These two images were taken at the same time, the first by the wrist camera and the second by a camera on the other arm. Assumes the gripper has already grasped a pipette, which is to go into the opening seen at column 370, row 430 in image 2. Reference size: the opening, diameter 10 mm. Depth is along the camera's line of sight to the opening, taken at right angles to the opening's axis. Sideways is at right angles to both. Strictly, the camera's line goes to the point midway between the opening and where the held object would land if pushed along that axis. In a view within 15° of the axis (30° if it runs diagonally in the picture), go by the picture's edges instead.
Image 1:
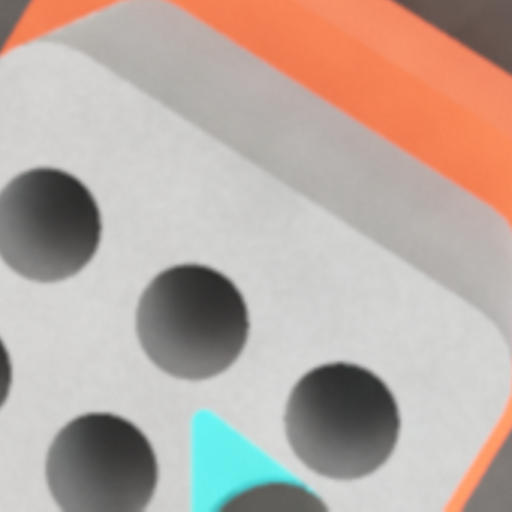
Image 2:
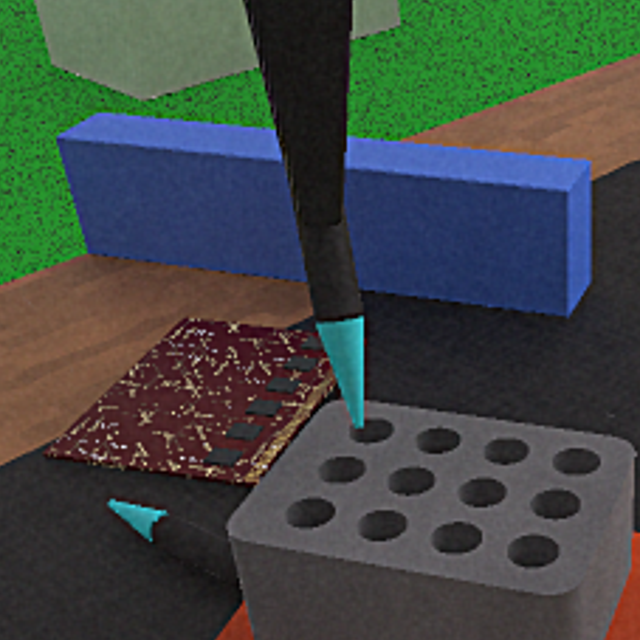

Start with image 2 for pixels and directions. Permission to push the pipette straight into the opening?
No. Swing the pipette's back end 3° right and 25° toward the camera, pivoting on its leading end. Move the pipette 2.2 mm right and 10.2 mm away from the camera. Then guide it straight in.
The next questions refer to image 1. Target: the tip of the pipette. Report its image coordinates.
(202, 421)
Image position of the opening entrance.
(341, 421)
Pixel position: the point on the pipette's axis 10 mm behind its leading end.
(228, 475)
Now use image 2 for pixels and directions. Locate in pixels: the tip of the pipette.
(359, 426)
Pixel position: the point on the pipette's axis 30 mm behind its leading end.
(331, 275)
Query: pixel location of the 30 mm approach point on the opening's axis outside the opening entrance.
(353, 302)
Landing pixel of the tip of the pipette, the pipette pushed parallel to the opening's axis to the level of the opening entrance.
(364, 458)
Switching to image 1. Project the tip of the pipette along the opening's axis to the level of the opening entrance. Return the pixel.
(225, 382)
